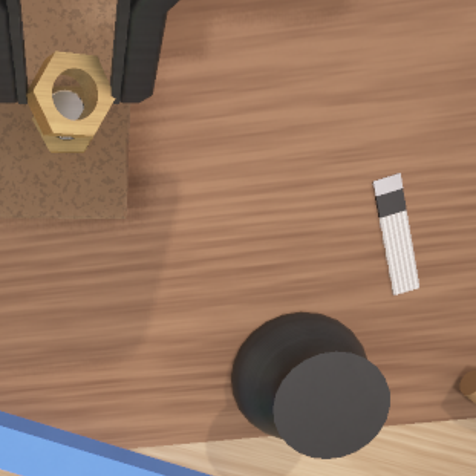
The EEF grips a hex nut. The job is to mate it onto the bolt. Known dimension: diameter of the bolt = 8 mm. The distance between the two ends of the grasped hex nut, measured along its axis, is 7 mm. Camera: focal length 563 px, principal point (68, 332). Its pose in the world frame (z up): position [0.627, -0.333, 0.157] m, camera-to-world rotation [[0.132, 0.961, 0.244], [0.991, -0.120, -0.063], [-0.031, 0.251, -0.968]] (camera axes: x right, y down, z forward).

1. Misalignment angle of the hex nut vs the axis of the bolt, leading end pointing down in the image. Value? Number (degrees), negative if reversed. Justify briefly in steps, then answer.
Leading end at (63, 99)
10 mm back along its center line: (81, 92)
If it were straight, that would be at (61, 90)
The difference has a component of 1.0 px down in the image
At about 6.52 px/mm, that's 1.0 / 6.52 = 0.2 mm
Its top leans asin(0.2 / 10) = 1° that way, so its leading end points up in the image
Final answer: -1
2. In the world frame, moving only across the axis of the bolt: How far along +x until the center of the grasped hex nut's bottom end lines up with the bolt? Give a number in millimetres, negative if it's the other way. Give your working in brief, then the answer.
Move right ≈ 0.1 mm, along [0.13, 0.99, 0.00]
Move down in the image ≈ 1.6 mm, along [0.99, -0.13, 0.00]
x: 0.1 × 0.13 + 1.6 × 0.99 = 1.6 mm
Final answer: 1.6
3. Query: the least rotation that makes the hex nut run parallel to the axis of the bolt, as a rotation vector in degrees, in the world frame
[19, -4, 0]
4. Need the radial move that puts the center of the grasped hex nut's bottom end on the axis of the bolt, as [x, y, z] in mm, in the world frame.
[1.6, -0.1, 0.0]
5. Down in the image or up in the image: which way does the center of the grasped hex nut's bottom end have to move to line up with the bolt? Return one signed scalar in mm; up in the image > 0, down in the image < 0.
-1.6
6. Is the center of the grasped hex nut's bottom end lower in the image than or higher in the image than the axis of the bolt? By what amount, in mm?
Higher, 1.6 mm
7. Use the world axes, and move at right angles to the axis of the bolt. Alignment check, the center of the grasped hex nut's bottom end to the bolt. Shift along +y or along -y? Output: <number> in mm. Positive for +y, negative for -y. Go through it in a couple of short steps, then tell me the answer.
Move right ≈ 0.1 mm, along [0.13, 0.99, 0.00]
Move down in the image ≈ 1.6 mm, along [0.99, -0.13, 0.00]
y: 0.1 × 0.99 + 1.6 × -0.13 = -0.1 mm
Final answer: -0.1
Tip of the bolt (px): (64, 111)
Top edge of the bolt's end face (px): (64, 89)
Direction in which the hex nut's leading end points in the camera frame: [-0.31, -0.25, 0.92]
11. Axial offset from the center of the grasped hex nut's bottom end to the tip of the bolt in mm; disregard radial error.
Can't tell exactly from nearly end-on: probably 0 to 7 mm. A side view would help.
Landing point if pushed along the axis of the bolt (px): (64, 102)
